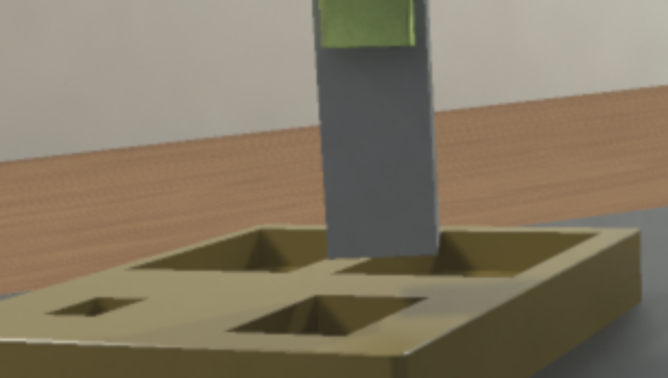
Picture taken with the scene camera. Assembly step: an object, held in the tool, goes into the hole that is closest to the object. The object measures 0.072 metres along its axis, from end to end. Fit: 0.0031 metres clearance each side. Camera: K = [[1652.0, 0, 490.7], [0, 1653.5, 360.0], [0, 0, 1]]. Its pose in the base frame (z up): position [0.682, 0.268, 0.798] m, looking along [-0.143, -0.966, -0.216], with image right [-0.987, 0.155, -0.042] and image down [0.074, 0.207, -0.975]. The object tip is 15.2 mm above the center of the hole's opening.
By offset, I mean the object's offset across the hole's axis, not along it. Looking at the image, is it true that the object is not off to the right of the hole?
No
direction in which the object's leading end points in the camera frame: [0.04, 0.98, 0.22]

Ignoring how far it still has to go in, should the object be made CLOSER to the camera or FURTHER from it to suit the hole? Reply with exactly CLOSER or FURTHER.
CLOSER
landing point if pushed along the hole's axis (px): [390, 302]

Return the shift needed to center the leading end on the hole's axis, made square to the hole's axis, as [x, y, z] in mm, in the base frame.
[16.0, 9.7, 0.0]
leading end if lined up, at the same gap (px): [326, 253]

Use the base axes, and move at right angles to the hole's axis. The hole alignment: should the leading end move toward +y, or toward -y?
+y
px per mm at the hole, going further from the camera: 0.7
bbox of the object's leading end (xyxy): [328, 229, 439, 259]
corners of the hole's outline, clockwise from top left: [222, 332], [316, 294], [429, 297], [344, 336]

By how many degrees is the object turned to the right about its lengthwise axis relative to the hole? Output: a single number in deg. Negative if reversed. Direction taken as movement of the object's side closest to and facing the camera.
22

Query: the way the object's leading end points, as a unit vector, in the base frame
[0.00, 0.00, -1.00]
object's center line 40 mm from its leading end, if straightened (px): [377, 84]
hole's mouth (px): [329, 314]

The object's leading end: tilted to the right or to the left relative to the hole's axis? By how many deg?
0°

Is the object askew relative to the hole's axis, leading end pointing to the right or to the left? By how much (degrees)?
0°
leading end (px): [386, 244]

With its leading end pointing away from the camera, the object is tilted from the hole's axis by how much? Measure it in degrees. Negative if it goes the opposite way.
0

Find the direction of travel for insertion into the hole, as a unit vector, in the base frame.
[0.00, 0.00, -1.00]
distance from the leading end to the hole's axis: 18.7 mm
